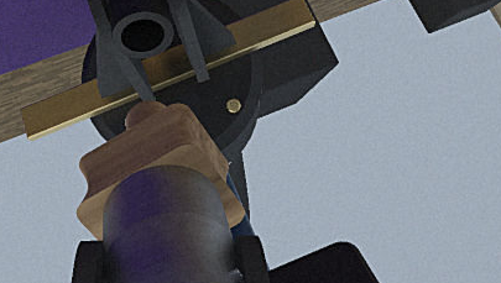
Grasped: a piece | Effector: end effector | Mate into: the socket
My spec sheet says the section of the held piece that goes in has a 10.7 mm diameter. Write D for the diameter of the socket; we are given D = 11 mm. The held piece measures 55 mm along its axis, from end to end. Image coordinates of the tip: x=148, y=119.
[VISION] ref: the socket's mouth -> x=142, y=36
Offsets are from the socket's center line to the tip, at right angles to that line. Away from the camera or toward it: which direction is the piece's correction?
Toward the camera.

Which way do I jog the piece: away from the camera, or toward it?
toward

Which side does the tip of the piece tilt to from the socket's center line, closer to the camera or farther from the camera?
Farther
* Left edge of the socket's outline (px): x=121, y=39
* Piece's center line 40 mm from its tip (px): x=169, y=256
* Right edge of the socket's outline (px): x=164, y=32
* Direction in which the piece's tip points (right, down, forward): [-0.14, -0.40, 0.91]
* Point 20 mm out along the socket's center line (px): x=152, y=96

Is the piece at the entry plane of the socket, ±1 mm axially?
No
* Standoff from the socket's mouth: 19.5 mm
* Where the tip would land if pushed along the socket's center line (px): x=140, y=60
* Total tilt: 17.0 degrees
